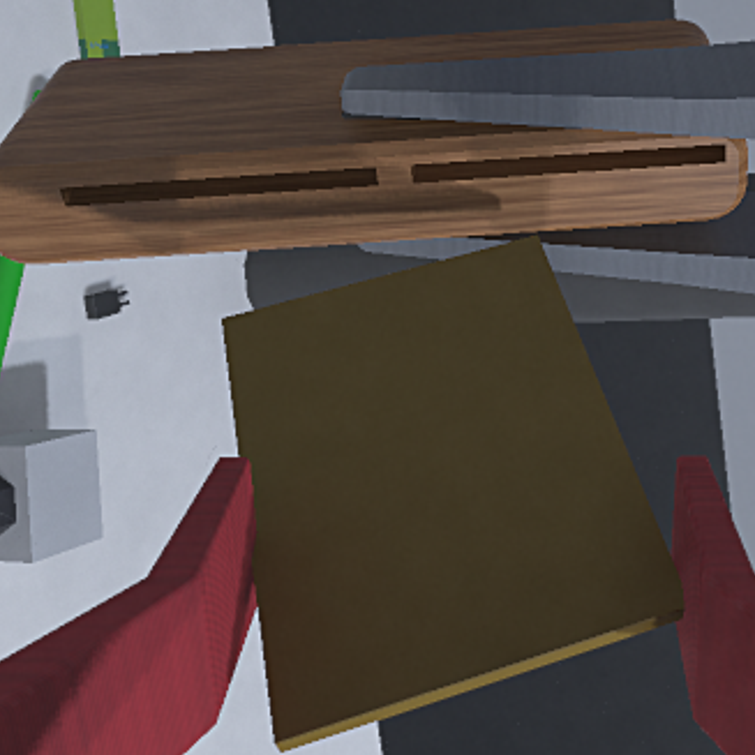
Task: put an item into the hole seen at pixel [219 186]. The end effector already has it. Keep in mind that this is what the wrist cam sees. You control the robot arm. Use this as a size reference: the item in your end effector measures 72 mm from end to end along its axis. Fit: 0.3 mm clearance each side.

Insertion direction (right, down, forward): [-0.04, -0.56, 0.83]
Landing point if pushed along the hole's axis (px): (391, 233)
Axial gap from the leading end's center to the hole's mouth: 0.0145 m

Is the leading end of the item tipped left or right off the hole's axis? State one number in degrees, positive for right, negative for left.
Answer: -18

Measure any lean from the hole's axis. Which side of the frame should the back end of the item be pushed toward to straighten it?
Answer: Left

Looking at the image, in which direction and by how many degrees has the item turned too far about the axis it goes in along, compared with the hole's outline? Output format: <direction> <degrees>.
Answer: counterclockwise 2

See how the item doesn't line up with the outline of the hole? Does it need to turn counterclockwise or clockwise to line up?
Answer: clockwise
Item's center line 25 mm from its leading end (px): (415, 394)

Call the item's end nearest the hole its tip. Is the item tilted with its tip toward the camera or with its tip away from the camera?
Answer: It's tilted 6° with its tip toward the camera.

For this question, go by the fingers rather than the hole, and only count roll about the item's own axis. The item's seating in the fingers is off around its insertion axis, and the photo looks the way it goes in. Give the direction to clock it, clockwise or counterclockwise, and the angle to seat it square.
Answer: clockwise, 4°

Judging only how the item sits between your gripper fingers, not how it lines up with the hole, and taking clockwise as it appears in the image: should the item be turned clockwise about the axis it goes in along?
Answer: Yes

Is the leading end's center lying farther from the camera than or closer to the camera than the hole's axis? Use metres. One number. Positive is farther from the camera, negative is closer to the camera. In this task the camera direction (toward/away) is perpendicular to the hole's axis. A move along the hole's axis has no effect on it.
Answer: 0.0004

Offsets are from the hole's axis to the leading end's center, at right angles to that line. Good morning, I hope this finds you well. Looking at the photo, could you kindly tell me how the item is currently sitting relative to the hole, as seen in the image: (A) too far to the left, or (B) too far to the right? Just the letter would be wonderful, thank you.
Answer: B

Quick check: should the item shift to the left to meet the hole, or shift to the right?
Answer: It should shift to the left.
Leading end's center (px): (384, 281)
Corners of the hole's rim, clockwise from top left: (58, 188), (375, 167), (378, 185), (65, 206)
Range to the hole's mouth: 20.3 cm
